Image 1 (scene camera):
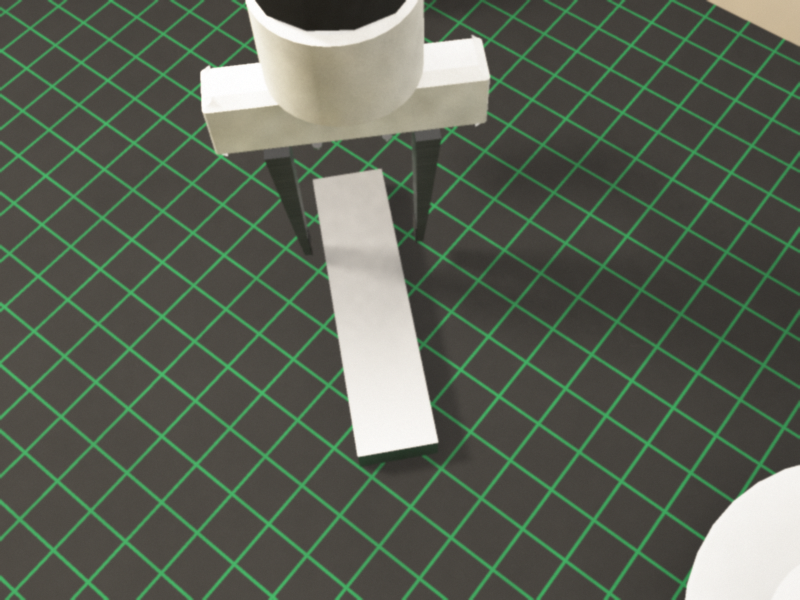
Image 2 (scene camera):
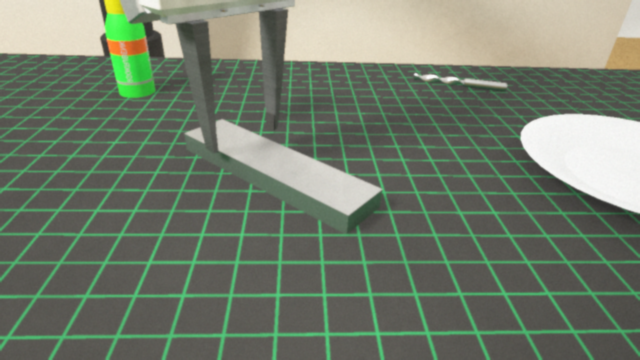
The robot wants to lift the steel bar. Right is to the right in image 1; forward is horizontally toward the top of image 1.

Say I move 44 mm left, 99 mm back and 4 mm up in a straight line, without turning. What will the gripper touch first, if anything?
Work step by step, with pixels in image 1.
Path of the gripper's tip: (363, 241) to (276, 396)
Height above the table: 21 mm to 24 mm
Nothing is in the way.
Answer: Nothing
